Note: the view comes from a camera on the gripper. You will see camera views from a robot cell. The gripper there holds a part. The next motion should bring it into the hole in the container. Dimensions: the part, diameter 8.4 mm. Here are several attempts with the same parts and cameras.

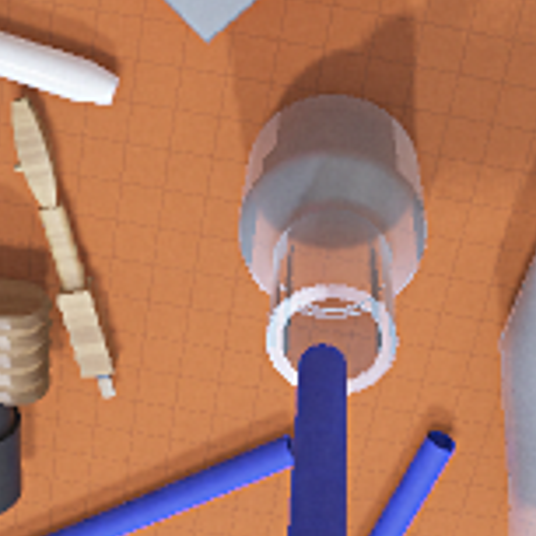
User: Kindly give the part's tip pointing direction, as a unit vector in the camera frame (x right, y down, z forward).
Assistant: [0.01, -0.49, 0.87]

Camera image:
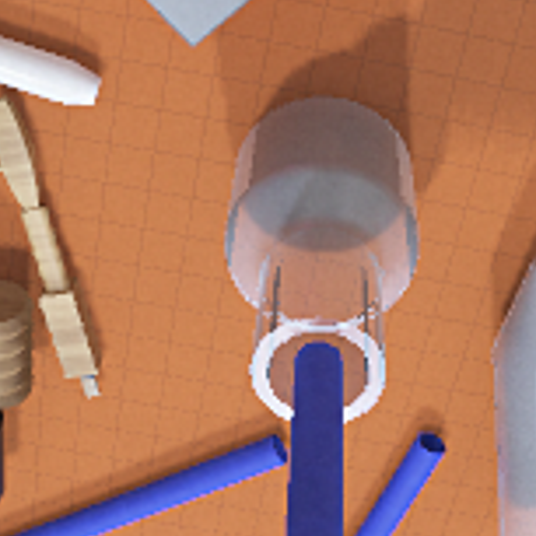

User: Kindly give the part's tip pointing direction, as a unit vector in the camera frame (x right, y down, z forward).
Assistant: [0.00, -0.49, 0.87]

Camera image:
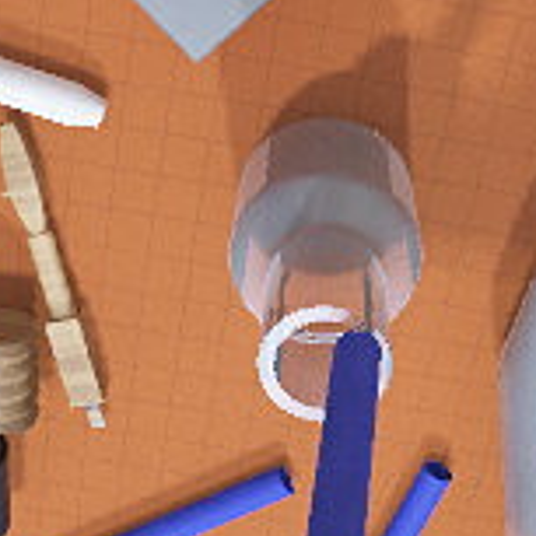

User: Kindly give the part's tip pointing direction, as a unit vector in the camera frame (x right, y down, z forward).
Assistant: [0.08, -0.52, 0.85]
